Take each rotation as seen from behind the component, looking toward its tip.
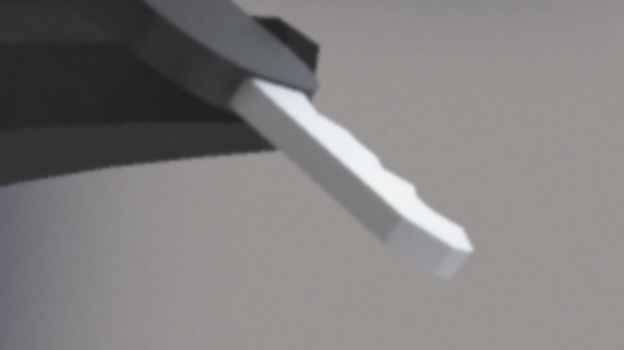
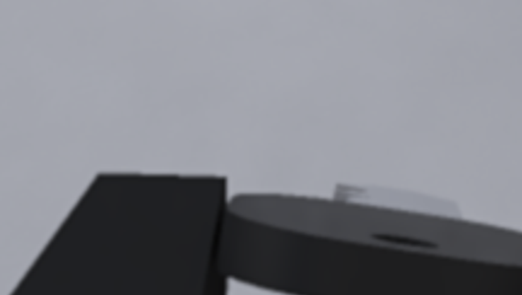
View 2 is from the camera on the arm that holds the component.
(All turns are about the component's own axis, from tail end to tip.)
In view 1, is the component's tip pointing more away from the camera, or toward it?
Toward
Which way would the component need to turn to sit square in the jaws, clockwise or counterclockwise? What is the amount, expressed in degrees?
7° counterclockwise
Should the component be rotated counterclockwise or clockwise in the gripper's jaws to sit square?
Counterclockwise
